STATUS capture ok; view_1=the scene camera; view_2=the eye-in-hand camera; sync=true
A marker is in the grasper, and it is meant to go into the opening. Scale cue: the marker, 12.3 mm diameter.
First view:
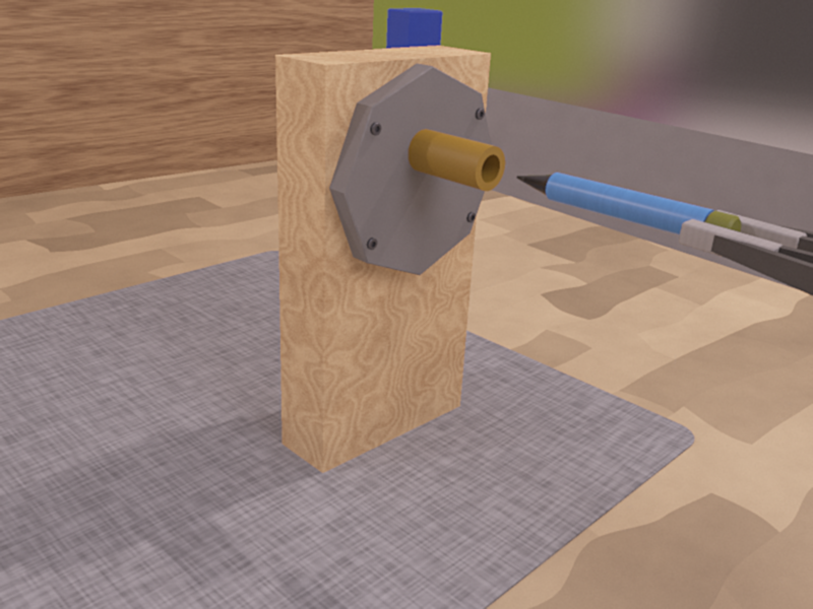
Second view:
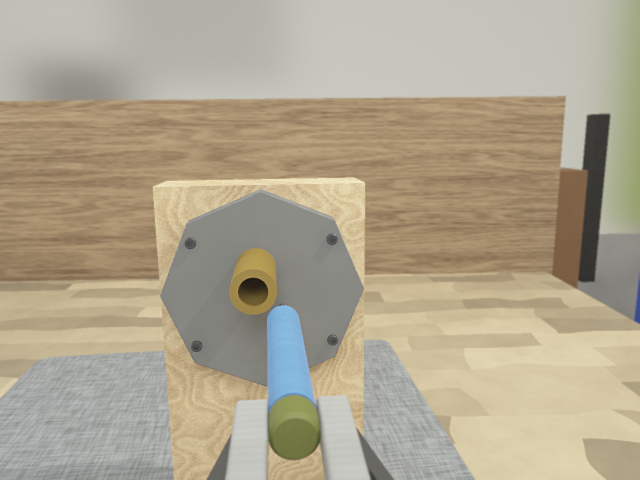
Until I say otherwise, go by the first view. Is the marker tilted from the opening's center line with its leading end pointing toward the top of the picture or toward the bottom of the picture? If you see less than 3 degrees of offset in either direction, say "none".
none
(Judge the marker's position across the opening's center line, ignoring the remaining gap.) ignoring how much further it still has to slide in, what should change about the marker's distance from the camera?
make it closer
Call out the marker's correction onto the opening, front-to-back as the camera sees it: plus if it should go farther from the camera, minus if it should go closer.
-13 mm
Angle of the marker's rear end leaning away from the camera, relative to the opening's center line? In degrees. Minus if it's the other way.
0.3
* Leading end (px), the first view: (517, 177)
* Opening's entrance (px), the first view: (490, 168)
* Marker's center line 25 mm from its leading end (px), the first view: (563, 188)
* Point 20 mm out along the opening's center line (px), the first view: (526, 178)
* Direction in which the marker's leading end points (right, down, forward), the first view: [-0.70, -0.30, 0.64]
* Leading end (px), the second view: (281, 304)
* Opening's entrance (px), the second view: (253, 292)
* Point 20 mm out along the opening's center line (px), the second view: (251, 307)
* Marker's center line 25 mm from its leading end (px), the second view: (283, 325)
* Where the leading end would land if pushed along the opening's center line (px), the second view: (281, 300)
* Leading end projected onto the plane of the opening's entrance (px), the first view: (506, 174)
